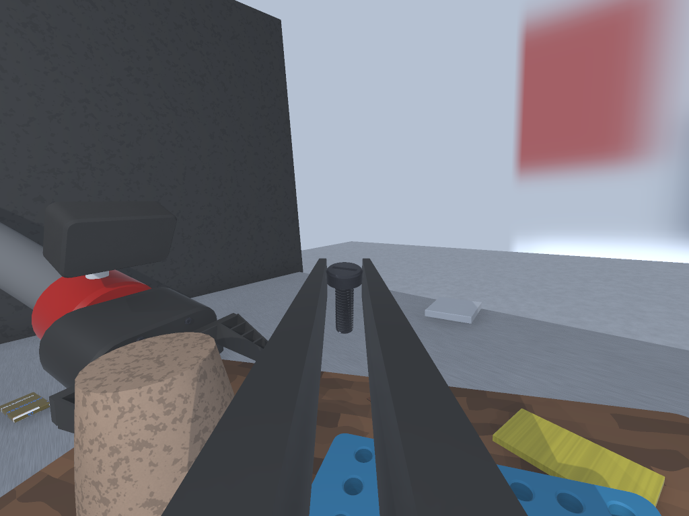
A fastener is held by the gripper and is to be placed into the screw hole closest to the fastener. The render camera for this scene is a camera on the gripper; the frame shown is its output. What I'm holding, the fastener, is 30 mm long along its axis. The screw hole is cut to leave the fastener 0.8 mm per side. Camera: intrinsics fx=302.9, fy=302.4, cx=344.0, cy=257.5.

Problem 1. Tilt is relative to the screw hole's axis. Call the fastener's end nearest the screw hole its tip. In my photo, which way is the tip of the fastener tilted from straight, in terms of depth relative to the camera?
Away from the camera
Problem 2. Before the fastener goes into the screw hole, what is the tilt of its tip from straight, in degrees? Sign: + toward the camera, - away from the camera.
-13°
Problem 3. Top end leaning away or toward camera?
toward
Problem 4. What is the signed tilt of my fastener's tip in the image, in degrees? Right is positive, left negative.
-3°
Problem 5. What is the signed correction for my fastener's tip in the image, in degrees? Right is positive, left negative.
3°
